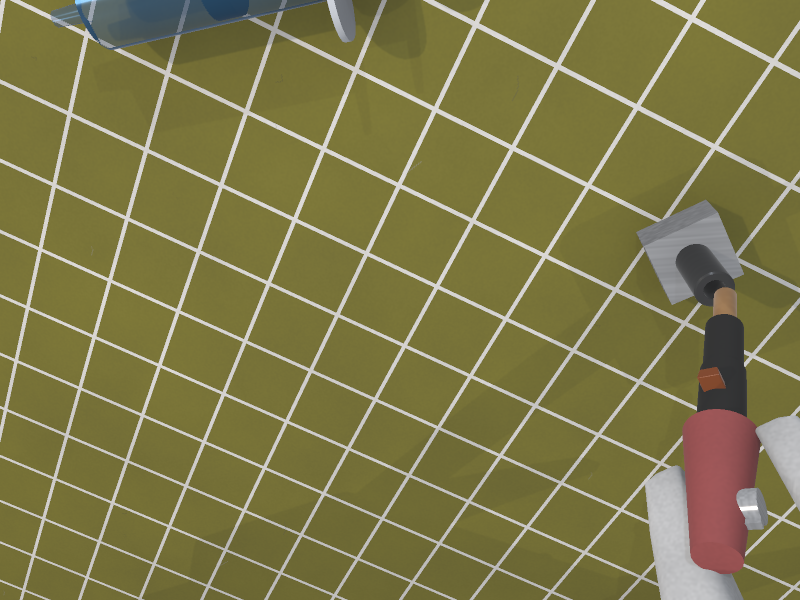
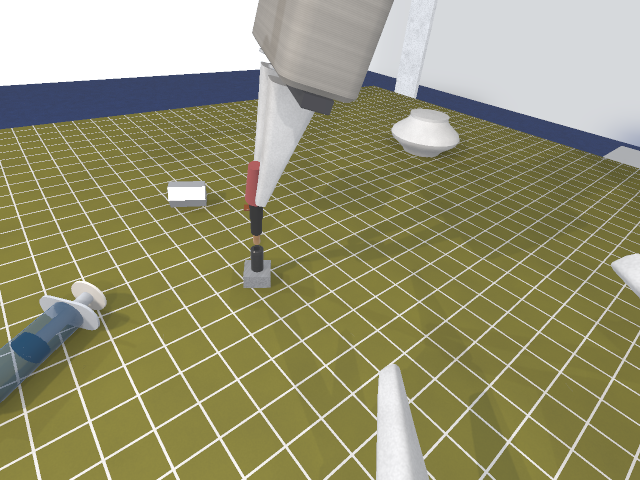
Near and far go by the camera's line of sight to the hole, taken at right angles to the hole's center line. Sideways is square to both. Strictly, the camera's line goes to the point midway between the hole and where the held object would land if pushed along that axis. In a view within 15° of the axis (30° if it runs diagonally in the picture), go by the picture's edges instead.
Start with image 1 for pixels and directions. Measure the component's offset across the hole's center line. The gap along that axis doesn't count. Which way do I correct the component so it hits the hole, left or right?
left
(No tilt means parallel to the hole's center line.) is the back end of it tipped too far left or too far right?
left
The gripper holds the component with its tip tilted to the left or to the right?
The tip is tilted to the right.
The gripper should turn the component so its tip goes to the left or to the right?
So the tip goes to the left.
